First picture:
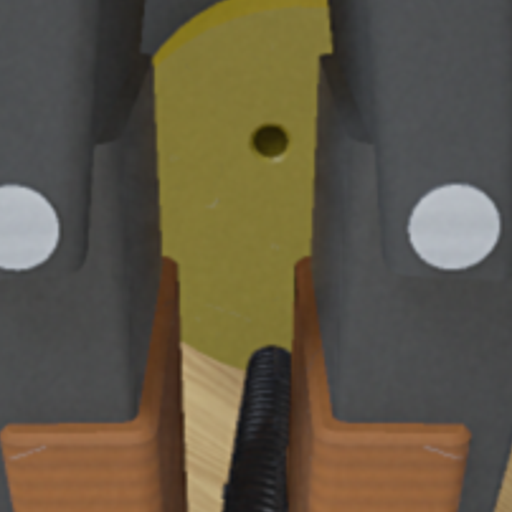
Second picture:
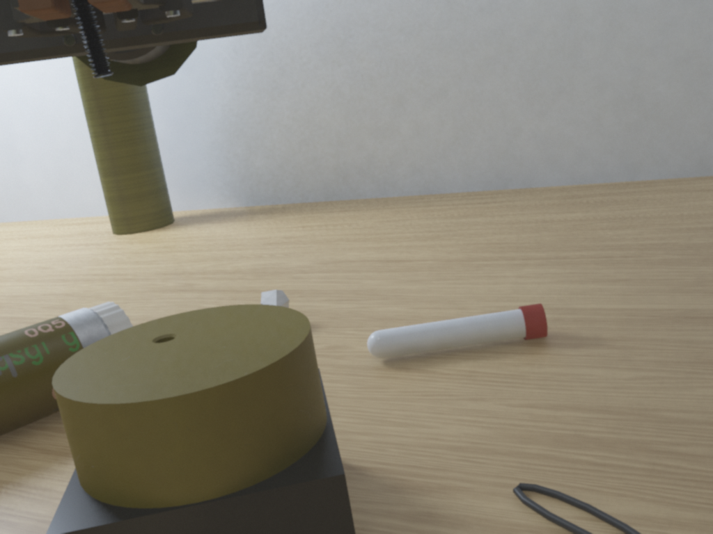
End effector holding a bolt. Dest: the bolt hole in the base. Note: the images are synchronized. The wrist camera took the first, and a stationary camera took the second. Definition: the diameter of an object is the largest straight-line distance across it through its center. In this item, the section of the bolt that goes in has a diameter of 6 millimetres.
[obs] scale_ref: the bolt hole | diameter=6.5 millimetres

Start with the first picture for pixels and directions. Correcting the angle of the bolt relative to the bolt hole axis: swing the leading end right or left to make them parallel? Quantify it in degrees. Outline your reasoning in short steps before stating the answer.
Leading end at (273, 366)
20 mm back along its center line: (259, 474)
If it were straight, that would be at (273, 475)
The difference has a component of 13.9 px left
At about 10.7 px/mm, that's 13.9 / 10.7 = 1.3 mm
Its rear end leans asin(1.3 / 20) = 4° that way, so its leading end points right
Final answer: 4° left
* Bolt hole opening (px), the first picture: (270, 143)
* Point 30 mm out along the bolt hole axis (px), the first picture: (271, 197)
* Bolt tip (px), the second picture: (103, 76)
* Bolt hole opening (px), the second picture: (164, 338)
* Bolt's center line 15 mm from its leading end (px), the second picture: (88, 24)
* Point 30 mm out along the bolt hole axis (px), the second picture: (143, 249)
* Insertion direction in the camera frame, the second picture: [0.15, 0.96, 0.25]
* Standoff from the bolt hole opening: 83.5 mm
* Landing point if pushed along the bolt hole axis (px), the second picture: (164, 338)
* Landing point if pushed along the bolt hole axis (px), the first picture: (271, 143)
